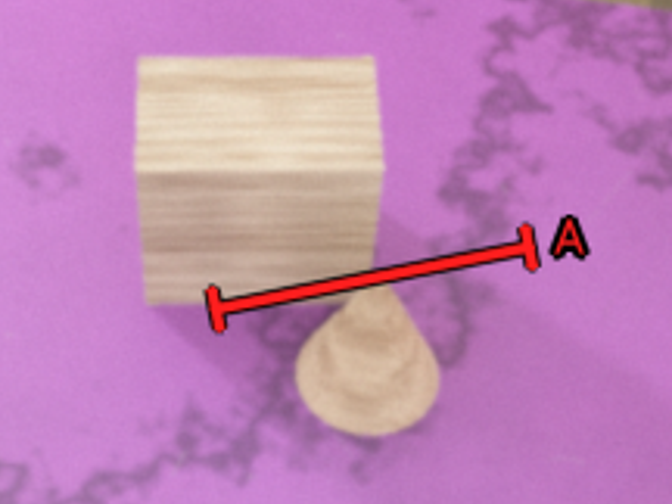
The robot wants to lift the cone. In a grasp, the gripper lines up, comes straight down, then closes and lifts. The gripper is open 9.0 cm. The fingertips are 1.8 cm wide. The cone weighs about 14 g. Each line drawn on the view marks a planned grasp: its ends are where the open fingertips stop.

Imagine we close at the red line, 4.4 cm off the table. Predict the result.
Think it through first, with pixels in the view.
Open fingertips: [215, 309] and [528, 247]
Way in: clear.
The fingers overlap it by 0.3 cm from their tips.
Width at the pads: 0.4 cm
Once gripped, the pads press on it about 25° from head-on.
Weight: about 14 g
Center of mass: [370, 350], 0.0 cm horizontally from the middle of where it's gripped
The pads can hold that.
Answer: It's held firmly, and lifts cleanly.
